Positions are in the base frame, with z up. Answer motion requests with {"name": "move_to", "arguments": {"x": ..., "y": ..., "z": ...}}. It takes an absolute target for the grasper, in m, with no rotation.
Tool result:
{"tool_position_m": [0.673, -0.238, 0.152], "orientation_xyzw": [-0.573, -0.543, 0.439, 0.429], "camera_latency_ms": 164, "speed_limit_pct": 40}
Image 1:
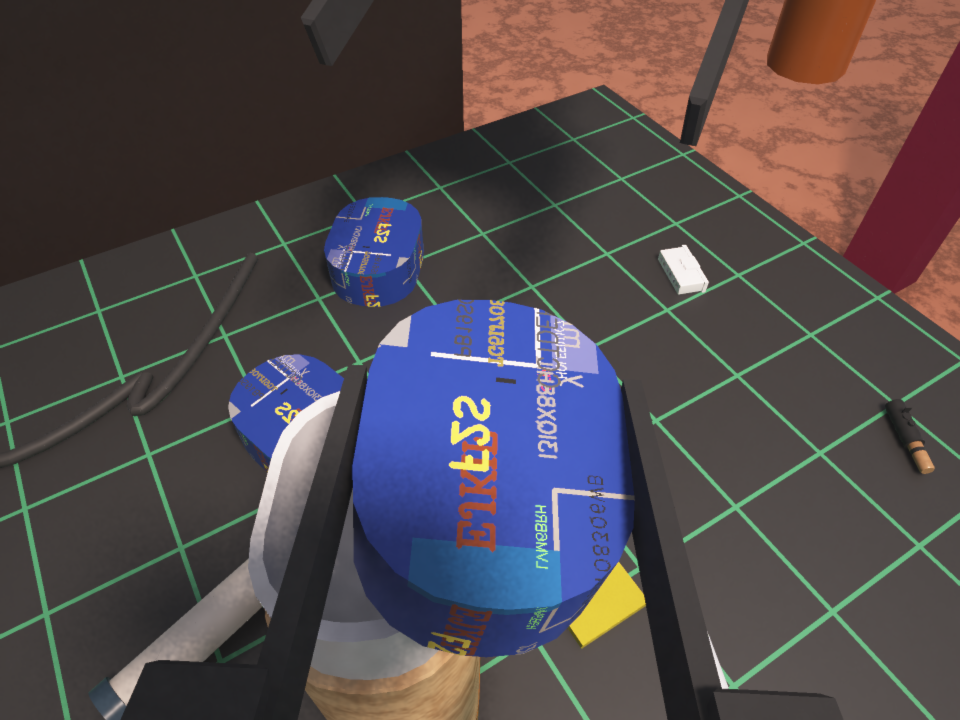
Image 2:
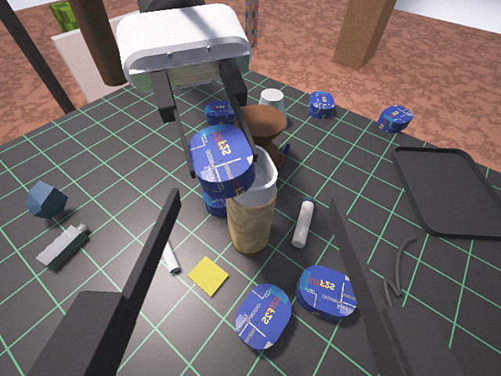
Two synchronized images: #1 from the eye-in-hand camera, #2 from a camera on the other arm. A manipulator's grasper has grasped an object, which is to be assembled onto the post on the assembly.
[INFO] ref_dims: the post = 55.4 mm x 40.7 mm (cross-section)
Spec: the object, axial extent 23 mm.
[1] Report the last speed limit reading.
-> 40%
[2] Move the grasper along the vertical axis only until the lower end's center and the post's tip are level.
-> {"name": "move_to", "arguments": {"x": 0.673, "y": -0.238, "z": 0.149}}
